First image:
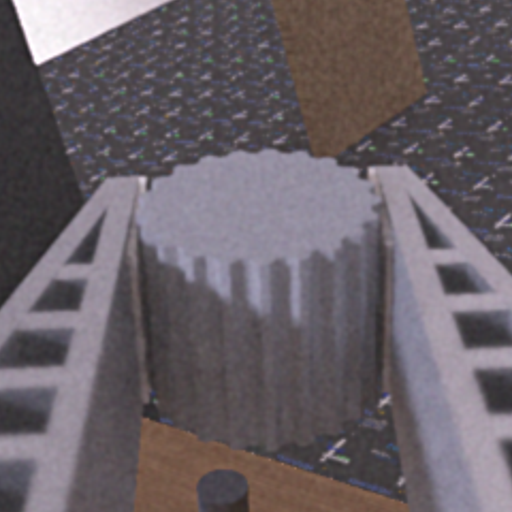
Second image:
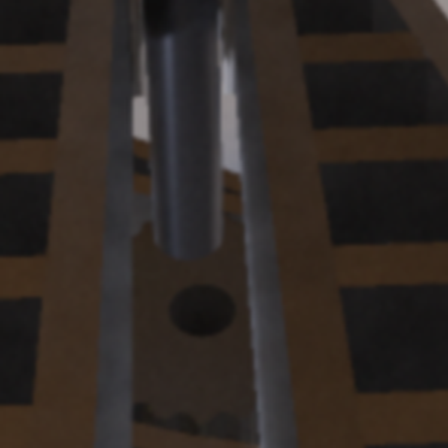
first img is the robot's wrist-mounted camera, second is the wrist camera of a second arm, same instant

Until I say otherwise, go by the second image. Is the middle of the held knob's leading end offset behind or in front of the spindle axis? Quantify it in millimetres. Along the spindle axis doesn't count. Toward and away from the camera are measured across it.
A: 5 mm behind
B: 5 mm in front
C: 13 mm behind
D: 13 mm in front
A
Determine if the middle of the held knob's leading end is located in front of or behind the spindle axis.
Behind
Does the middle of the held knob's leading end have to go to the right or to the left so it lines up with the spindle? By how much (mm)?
1 mm left
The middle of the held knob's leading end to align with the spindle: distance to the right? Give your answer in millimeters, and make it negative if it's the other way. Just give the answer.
-1
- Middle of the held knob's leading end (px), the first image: (265, 376)
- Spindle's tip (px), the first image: (222, 486)
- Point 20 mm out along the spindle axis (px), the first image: (212, 334)
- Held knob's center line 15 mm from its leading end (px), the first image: (260, 252)
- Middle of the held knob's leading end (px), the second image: (202, 310)
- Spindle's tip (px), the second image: (188, 233)
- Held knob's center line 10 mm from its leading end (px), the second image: (204, 387)
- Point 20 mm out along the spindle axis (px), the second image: (194, 400)
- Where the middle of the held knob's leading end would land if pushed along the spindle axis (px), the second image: (198, 187)
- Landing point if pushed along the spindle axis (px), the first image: (269, 485)
